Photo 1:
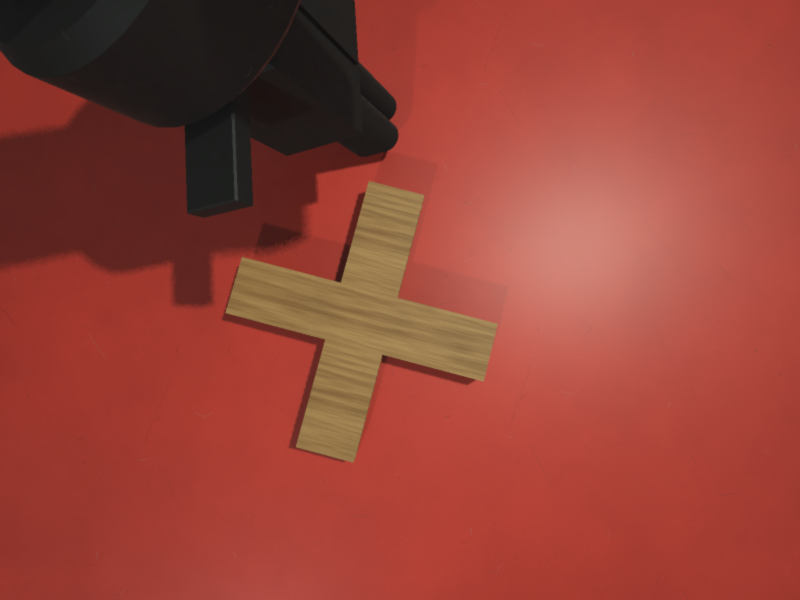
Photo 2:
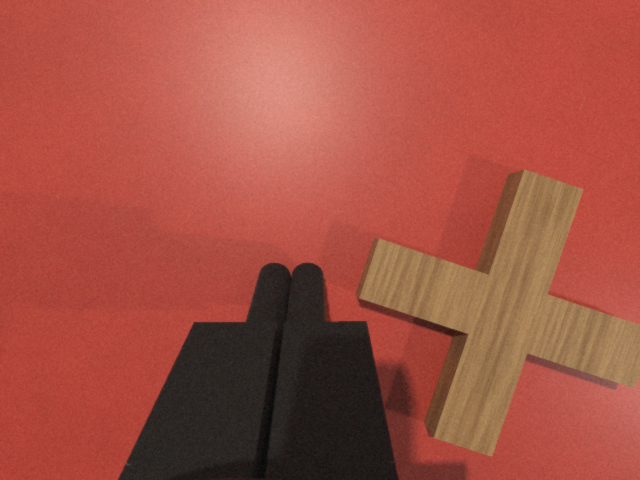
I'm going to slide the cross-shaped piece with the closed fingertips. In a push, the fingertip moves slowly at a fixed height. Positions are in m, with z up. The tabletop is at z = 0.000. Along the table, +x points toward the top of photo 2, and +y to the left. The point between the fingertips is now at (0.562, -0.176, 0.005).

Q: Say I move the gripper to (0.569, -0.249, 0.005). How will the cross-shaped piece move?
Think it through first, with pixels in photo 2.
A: The push goes from (292, 284) to (472, 267).
In photo 2, it goes mostly right.
The center of mass is at (500, 310).
The push's line passes above the center of mass.
Pushing right, above the center of mass, turns it clockwise.
Answer: It slides, and turns clockwise by about 15° (seen from above).

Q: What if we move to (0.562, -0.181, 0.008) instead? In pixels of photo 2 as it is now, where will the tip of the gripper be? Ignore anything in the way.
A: (303, 286)

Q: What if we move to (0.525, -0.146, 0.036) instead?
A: (191, 415)
